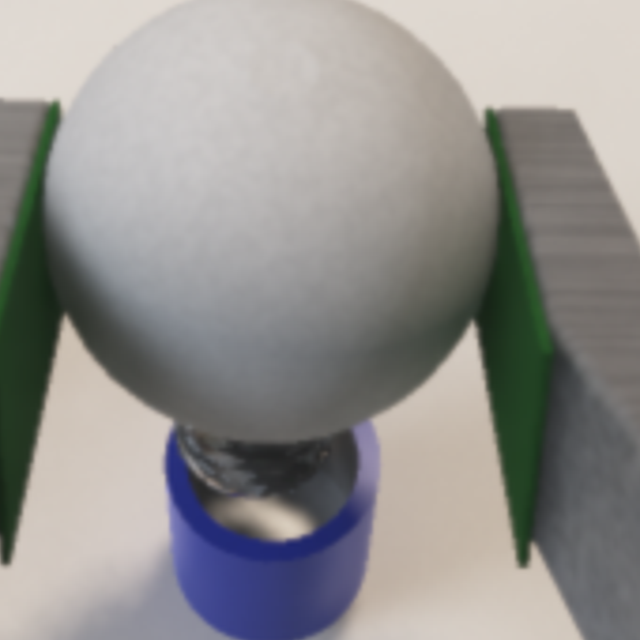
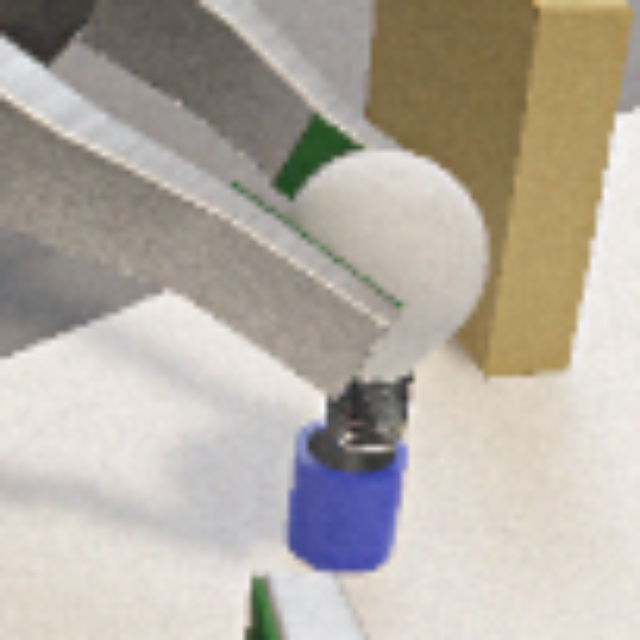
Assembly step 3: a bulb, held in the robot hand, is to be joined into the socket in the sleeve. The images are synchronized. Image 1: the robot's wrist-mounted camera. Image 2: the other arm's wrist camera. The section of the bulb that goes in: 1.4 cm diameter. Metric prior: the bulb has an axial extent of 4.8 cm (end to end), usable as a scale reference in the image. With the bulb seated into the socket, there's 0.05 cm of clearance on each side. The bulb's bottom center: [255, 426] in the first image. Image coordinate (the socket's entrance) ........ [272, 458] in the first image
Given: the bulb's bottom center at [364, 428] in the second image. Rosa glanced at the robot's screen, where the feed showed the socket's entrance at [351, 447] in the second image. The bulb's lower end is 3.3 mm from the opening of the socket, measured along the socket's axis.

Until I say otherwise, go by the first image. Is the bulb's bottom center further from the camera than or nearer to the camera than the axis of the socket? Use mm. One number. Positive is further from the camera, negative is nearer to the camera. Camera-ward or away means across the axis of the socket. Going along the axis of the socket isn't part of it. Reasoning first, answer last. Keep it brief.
The first image: bottom at [255, 426], socket at [272, 458]
The second image: bottom at [364, 428], socket at [351, 447]
Let g be the gap along the axis, d the offset away from the first image's camera, and s the offset to the right in the first image
s ≈ -1.5 mm
In the first image it looks 2.6 mm out along the axis: 0.44 g + 0.9 d + 0.01 s = 2.6
In the second image it looks 3.3 mm out along the axis: 0.83 g - 0.17 d - 0.53 s = 3.3
Solving: g = 3.3 mm, d = 1.3 mm
So: 1.3
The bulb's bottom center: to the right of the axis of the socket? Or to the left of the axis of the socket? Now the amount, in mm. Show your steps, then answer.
Bottom at [255, 426], socket at [272, 458]
Gap along the axis ≈ 3.3 mm
Pushed straight in, it lands at [255, 444]
Its miss has a component of 17.8 px to the left
Scale that way ≈ 11.58 px/mm
Offset = 17.8 / 11.58 = 1.5 mm
So: left, 1.5 mm
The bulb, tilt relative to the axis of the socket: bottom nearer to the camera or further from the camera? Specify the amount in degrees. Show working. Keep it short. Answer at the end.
If it were straight, the bulb would be seen about 27° from end-on
It's seen about 27° from end-on
Its top leans 27 - 27 = 0°
So: 0°
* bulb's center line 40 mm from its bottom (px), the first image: [277, 144]
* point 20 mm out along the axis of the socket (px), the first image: [275, 340]
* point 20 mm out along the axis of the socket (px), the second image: [364, 341]
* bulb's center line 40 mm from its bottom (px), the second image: [388, 208]
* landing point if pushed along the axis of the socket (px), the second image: [362, 445]
